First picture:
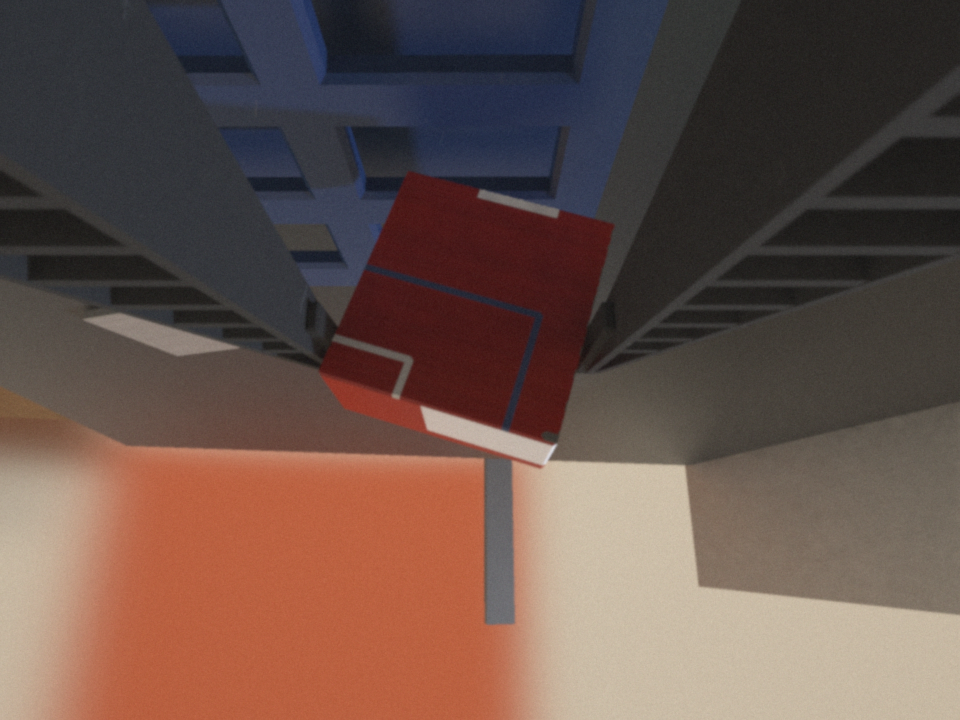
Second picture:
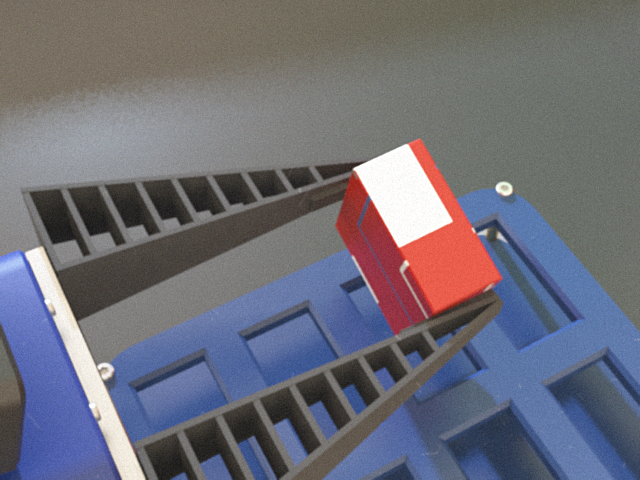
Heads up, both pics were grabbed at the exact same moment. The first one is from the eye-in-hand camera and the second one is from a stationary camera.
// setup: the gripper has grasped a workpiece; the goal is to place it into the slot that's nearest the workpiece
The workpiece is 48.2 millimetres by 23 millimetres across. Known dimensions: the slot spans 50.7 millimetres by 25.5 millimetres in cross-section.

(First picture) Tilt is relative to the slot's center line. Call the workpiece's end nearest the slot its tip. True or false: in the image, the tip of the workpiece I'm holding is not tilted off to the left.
True

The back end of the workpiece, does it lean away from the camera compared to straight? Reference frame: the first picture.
No

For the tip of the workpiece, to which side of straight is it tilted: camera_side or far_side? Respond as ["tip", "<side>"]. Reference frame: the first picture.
["tip", "far_side"]

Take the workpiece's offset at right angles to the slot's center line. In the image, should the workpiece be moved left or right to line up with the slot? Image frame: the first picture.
Left
